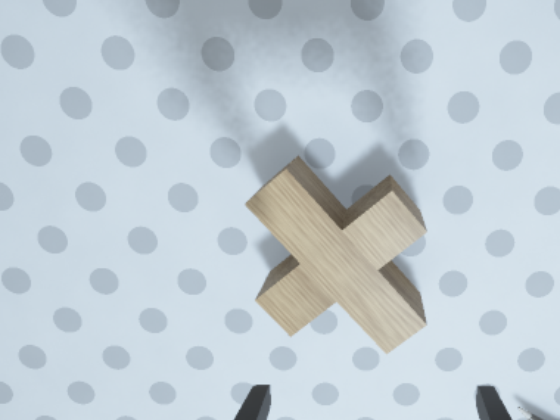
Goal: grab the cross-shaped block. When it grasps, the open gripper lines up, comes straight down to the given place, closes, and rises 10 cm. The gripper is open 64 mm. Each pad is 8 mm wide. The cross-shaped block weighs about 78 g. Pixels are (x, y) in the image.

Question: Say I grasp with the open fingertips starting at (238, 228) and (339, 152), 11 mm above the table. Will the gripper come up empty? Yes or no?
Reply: No
